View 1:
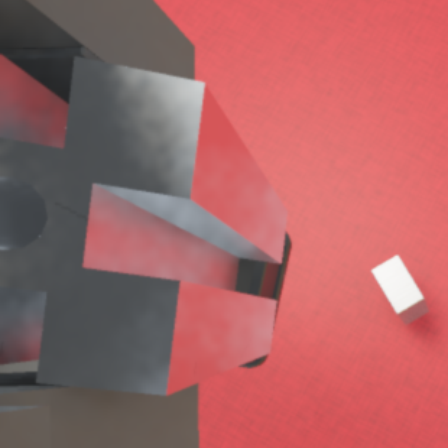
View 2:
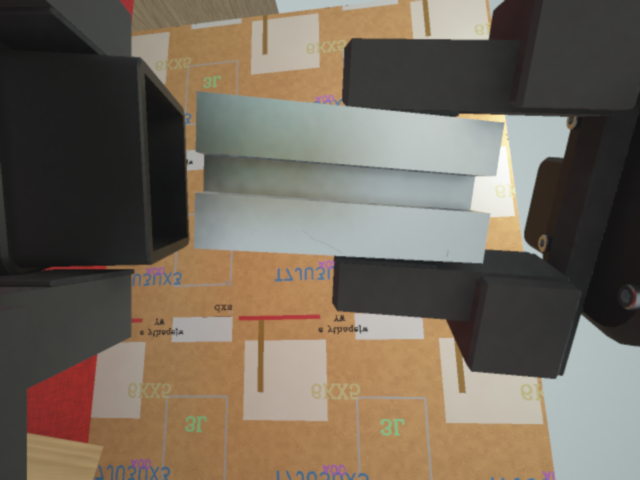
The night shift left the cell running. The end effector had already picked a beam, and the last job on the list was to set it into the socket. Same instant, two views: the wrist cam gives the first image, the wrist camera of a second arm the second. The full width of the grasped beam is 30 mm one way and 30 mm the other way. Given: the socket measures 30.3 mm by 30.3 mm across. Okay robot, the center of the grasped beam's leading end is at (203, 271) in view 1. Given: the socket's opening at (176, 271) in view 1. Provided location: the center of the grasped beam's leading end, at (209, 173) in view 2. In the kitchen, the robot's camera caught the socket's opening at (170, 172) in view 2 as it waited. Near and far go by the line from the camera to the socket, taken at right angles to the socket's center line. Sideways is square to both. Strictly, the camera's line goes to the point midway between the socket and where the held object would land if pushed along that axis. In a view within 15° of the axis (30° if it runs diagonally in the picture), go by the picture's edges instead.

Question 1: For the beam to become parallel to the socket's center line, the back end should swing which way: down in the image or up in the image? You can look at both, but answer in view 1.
up

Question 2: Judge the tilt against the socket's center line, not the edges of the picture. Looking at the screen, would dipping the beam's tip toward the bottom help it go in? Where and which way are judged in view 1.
Yes

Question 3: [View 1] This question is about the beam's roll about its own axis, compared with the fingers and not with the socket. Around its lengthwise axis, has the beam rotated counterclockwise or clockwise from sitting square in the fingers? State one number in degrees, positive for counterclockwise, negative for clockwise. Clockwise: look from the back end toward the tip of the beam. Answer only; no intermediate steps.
-8.0

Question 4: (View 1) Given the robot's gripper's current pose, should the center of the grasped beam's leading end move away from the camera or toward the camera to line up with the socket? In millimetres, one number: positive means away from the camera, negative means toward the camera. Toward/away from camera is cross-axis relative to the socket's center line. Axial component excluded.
6.3

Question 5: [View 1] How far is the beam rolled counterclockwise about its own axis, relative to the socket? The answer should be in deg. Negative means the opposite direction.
4.4

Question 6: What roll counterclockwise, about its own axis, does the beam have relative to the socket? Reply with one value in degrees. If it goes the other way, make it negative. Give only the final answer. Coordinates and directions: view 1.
4.4

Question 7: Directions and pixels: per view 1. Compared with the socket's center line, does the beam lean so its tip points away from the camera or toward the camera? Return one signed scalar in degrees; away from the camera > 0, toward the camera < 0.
-0.4
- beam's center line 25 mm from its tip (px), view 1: (158, 258)
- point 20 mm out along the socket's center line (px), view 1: (144, 254)
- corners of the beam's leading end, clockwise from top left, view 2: (196, 91), (220, 116), (217, 228), (193, 248)
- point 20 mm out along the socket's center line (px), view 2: (265, 173)
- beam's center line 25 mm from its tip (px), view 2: (315, 181)
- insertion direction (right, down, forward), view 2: [-0.99, 0.02, -0.14]
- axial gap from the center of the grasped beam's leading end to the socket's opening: 7.0 mm
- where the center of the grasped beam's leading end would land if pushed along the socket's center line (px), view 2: (178, 172)
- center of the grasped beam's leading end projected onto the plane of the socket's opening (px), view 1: (210, 276)
